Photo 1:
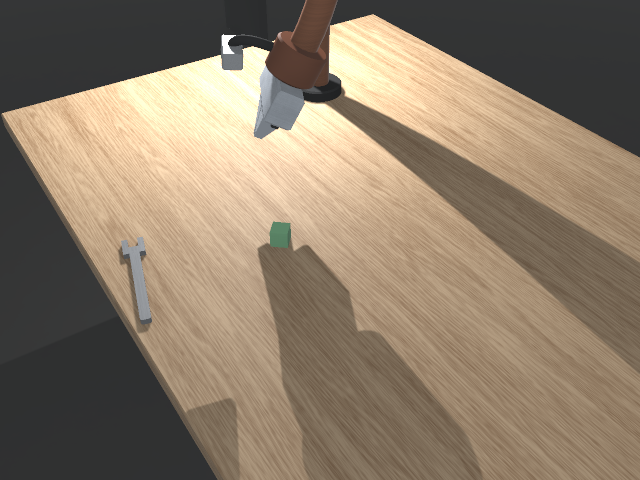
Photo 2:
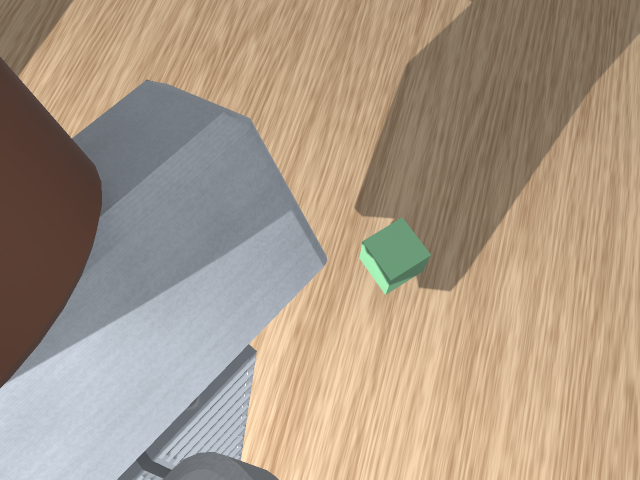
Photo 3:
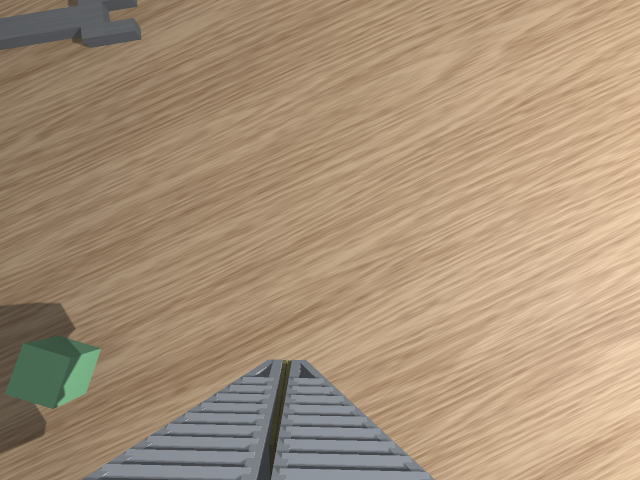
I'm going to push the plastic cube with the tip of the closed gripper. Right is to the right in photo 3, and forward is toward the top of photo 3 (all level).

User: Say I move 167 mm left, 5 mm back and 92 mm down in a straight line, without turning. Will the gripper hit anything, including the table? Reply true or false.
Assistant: true
